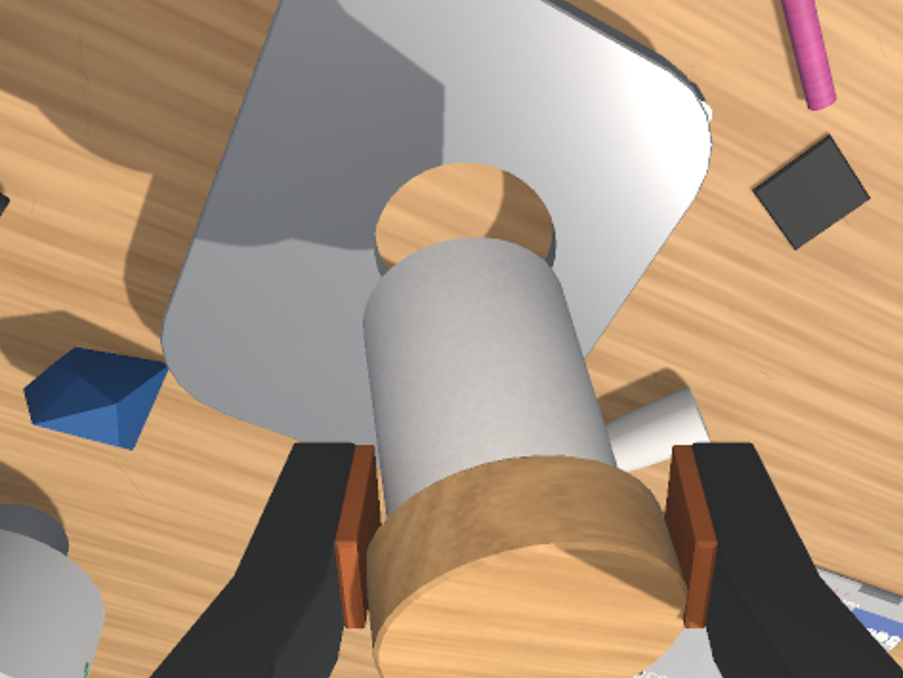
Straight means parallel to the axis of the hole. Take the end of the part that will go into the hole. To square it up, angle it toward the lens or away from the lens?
Away from the lens
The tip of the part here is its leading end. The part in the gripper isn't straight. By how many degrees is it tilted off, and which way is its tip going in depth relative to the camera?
10°, tip toward the camera
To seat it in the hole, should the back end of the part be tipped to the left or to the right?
left
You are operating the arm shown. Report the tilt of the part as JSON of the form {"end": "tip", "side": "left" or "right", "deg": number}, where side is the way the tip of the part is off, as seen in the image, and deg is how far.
{"end": "tip", "side": "left", "deg": 6}
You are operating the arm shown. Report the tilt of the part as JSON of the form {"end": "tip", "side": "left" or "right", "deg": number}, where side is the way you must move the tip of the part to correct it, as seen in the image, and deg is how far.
{"end": "tip", "side": "right", "deg": 6}
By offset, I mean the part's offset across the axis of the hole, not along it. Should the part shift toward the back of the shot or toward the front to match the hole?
Toward the back
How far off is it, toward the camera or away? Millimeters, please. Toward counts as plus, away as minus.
+7 mm
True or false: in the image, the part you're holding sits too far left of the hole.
True
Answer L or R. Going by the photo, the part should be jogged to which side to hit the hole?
R
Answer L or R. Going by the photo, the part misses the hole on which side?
L
